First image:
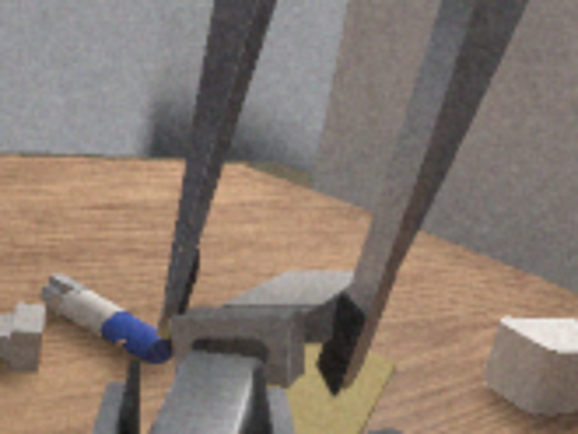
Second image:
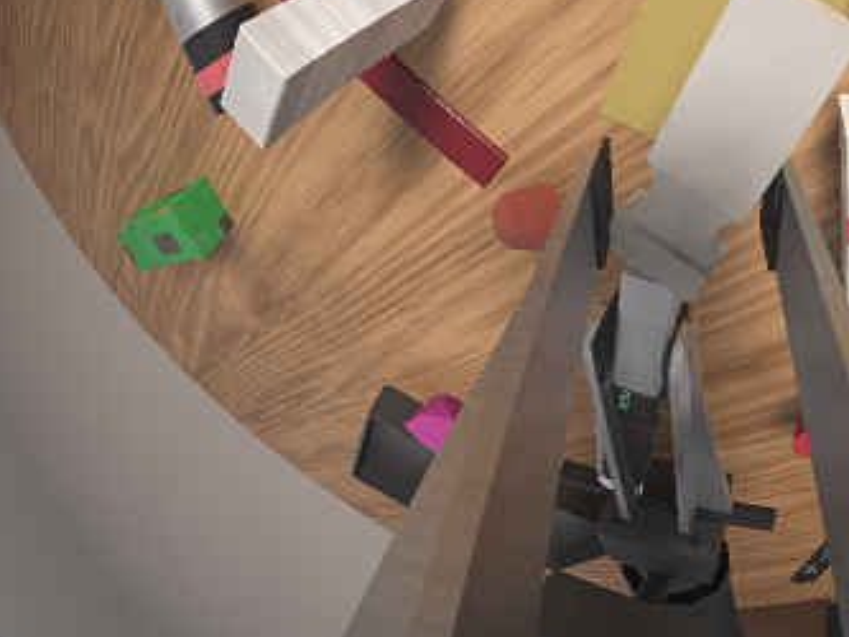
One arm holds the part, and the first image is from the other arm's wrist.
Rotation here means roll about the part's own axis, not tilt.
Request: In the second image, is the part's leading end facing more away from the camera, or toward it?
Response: Away
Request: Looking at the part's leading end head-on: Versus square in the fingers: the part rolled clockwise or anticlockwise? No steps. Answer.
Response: Anticlockwise
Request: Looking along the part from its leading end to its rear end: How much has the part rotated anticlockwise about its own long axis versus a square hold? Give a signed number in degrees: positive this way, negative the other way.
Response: +24
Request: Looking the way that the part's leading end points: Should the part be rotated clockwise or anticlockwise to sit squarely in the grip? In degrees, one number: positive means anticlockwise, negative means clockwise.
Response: +24
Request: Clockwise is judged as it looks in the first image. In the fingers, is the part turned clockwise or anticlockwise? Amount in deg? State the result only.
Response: Anticlockwise, 24°
